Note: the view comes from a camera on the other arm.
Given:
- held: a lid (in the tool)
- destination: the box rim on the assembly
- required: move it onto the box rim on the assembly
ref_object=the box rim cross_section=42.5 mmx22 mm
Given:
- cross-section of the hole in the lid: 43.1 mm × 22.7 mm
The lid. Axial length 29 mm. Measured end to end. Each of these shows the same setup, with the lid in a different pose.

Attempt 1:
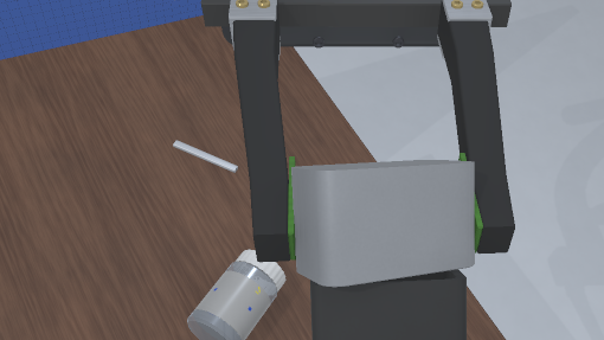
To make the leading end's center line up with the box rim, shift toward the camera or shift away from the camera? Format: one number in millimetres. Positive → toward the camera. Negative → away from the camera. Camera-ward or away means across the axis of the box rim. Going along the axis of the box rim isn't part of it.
0.1
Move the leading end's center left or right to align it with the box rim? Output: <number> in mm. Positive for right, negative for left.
-0.1
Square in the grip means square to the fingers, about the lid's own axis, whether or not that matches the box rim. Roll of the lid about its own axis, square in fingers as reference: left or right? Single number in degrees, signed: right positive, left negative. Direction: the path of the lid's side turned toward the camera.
22
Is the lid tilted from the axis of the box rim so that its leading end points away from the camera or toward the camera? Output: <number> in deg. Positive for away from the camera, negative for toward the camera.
1
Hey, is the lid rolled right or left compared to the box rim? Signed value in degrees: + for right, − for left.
22

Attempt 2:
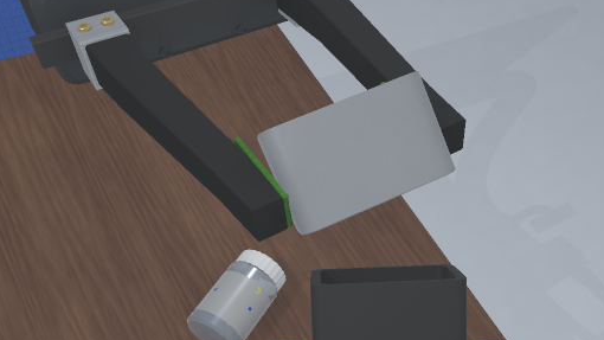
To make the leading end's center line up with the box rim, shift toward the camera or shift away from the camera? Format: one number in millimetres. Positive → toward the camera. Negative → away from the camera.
7.2
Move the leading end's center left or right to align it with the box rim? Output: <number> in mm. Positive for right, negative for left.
3.0
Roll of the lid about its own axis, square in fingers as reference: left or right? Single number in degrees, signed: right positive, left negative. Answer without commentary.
-14
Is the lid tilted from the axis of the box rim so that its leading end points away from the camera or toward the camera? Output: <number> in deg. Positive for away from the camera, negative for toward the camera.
2
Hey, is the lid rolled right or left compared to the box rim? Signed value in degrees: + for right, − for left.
7

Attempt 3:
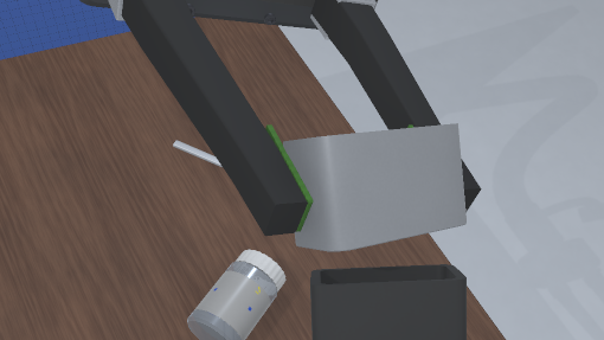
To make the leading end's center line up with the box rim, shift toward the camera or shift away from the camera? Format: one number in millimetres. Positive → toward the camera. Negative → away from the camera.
4.8
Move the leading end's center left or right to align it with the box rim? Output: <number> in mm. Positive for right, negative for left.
0.6
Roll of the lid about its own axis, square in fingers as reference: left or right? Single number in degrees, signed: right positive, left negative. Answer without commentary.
0
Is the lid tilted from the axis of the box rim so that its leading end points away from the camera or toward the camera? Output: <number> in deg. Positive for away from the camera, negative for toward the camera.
0
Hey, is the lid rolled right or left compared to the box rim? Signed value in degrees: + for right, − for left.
30

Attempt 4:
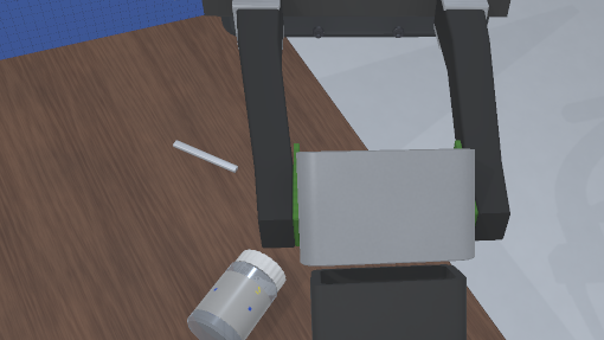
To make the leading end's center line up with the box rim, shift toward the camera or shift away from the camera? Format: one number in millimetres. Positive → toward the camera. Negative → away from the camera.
0.0
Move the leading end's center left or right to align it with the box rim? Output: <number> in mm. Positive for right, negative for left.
0.0
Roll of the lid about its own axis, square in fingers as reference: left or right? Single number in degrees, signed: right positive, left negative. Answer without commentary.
0
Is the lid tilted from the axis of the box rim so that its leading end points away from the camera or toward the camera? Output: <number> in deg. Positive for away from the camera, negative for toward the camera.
0
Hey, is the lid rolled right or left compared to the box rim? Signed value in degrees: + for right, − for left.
0
